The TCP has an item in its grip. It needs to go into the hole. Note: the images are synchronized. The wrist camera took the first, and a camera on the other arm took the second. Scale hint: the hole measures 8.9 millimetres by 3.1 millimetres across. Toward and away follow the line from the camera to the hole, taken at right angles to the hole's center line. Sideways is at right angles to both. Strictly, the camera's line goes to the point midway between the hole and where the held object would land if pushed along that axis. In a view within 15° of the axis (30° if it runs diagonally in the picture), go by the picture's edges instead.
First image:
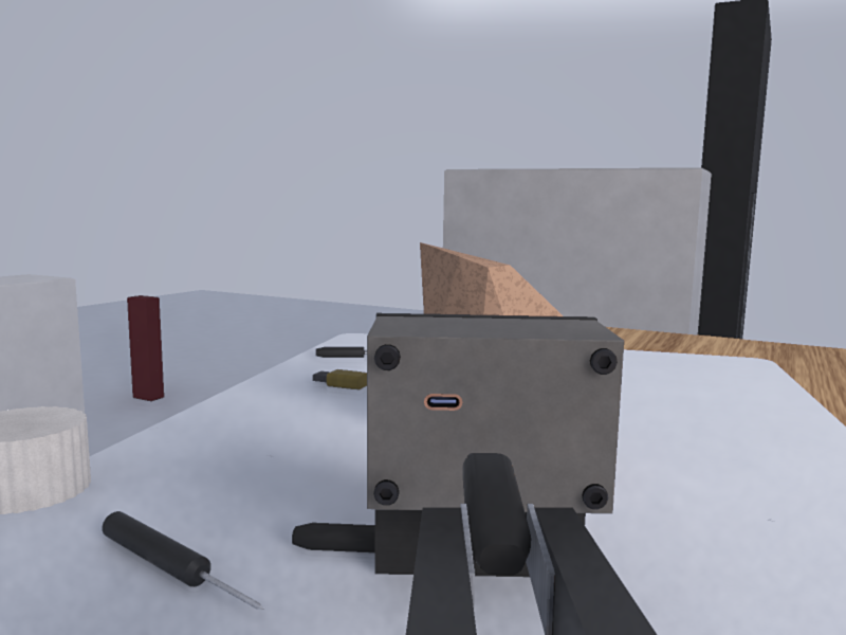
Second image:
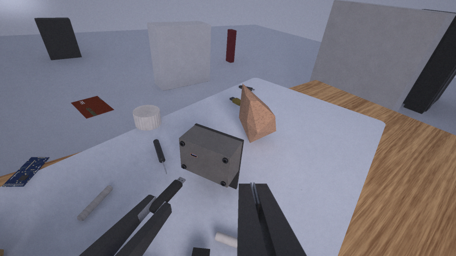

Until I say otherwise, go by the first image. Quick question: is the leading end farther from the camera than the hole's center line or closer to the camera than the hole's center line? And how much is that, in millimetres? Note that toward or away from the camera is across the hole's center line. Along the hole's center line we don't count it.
4.2 mm farther
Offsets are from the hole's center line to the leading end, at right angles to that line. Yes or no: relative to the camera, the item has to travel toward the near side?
Yes
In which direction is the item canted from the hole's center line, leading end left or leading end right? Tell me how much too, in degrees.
0.8 deg right
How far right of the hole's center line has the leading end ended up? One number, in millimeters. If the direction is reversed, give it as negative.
8.4
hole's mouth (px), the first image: (443, 402)
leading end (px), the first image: (485, 458)
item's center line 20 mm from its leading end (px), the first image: (491, 494)
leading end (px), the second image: (182, 178)
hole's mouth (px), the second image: (193, 155)
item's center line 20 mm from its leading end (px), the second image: (170, 191)
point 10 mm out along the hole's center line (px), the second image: (188, 160)
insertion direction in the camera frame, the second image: [0.43, -0.49, 0.76]
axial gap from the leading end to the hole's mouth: 34.1 mm
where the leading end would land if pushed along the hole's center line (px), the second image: (200, 159)
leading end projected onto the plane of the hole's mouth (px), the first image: (476, 413)
